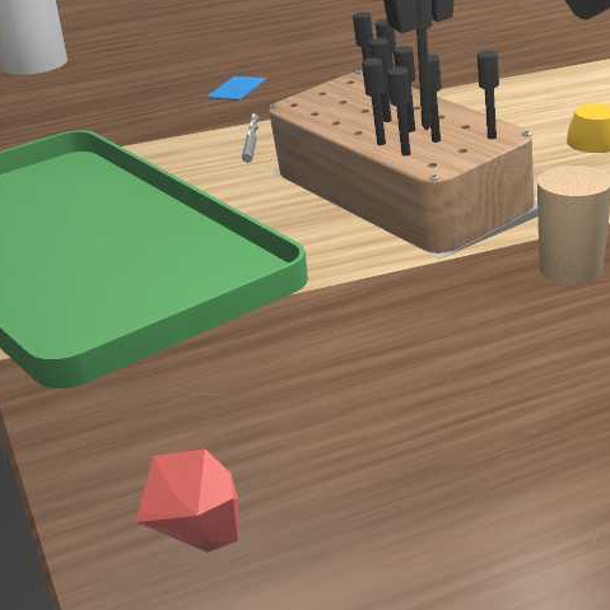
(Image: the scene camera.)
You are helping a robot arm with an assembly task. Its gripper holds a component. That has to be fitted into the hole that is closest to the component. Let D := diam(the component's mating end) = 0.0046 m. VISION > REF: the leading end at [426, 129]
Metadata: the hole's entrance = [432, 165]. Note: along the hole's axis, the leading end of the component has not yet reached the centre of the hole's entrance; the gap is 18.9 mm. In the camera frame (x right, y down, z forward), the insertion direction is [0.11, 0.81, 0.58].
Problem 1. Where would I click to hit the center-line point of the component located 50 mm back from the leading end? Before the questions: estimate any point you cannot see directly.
[421, 28]
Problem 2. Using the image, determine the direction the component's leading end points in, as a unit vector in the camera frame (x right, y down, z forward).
[0.07, 0.76, 0.65]
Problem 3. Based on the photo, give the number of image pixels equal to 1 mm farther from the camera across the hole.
0.9
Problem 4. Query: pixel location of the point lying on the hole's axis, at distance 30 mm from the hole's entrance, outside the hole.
[426, 106]
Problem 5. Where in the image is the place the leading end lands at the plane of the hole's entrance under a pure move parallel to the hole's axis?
[430, 165]
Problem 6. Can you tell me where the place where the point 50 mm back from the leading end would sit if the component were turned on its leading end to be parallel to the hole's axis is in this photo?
[416, 25]
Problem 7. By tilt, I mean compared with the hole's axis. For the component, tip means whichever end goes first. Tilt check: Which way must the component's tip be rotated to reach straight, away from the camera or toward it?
The tip must be rotated 5° toward the camera.
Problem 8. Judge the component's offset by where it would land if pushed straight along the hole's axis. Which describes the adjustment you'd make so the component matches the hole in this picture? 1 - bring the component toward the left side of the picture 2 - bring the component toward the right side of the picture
2
